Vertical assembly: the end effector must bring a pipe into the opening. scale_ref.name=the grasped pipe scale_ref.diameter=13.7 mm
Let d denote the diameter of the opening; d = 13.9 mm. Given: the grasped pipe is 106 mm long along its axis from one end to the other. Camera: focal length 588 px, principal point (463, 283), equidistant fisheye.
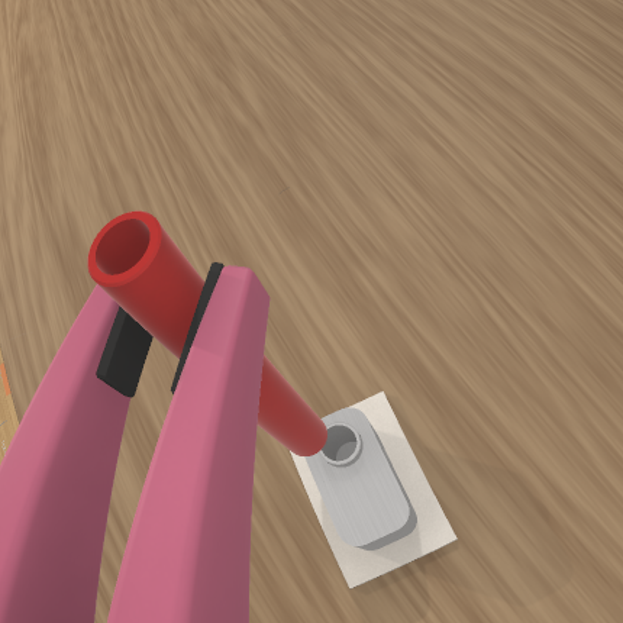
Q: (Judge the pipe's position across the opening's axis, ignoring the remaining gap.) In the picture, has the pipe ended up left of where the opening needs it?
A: Yes
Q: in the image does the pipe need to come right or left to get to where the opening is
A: right
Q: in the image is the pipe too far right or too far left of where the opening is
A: too far left
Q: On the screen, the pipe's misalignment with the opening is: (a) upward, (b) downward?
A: (b) downward
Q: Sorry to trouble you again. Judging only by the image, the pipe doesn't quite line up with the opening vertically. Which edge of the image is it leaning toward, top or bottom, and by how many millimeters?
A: Bottom, 7.2 mm
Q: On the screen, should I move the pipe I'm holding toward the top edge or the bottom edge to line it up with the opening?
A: top
